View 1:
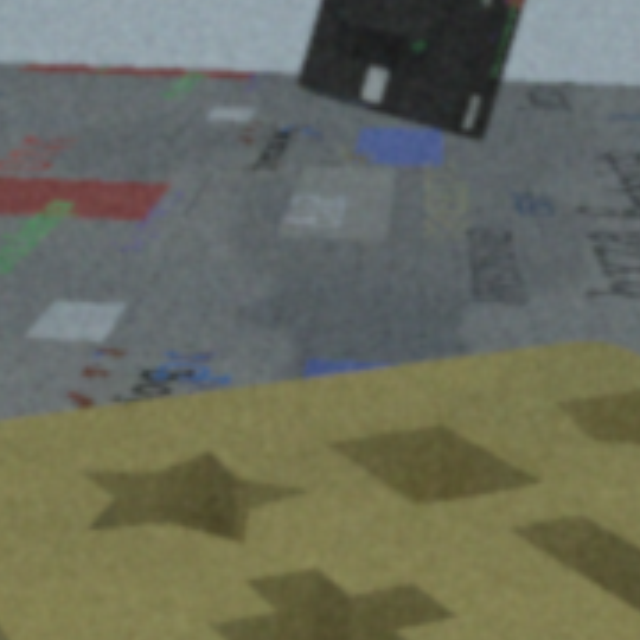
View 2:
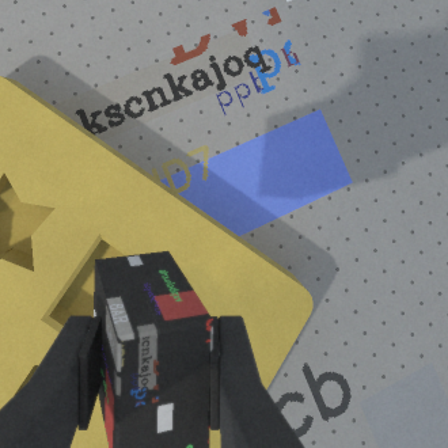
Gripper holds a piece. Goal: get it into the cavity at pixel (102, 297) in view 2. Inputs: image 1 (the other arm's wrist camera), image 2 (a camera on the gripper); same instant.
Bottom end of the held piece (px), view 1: x=390, y=116
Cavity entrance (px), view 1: x=433, y=454
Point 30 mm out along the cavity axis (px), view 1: x=441, y=292
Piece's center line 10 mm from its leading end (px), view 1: x=405, y=62
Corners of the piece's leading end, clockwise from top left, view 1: x=300, y=90, x=441, y=130, x=478, y=141, x=343, y=102
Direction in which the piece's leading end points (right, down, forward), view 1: [-0.28, 0.96, 0.09]
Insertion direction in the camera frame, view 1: [-0.02, 0.97, 0.23]
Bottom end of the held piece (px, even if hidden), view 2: x=130, y=304
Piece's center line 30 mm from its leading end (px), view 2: x=155, y=369
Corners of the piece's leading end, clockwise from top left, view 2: x=97, y=260, x=165, y=252, x=162, y=346, x=94, y=358
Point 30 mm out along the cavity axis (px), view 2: x=94, y=329
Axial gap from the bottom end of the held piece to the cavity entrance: 58 mm
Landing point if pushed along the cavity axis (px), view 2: x=136, y=252
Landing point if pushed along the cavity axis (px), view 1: x=377, y=416
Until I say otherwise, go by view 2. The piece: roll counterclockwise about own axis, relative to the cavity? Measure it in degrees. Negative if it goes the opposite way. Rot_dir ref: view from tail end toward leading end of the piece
35
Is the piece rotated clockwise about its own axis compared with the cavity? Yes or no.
No
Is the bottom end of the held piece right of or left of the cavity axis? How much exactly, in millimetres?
Right, 10 mm
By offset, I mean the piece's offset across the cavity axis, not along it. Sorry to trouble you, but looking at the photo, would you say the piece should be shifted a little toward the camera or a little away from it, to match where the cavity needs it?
away
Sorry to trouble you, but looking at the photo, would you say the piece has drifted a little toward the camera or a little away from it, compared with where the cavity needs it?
toward
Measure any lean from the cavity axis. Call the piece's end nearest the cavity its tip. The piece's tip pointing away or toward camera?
toward
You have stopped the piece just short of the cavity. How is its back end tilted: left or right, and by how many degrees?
Right, 15°
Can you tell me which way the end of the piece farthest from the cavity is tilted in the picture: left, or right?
Right
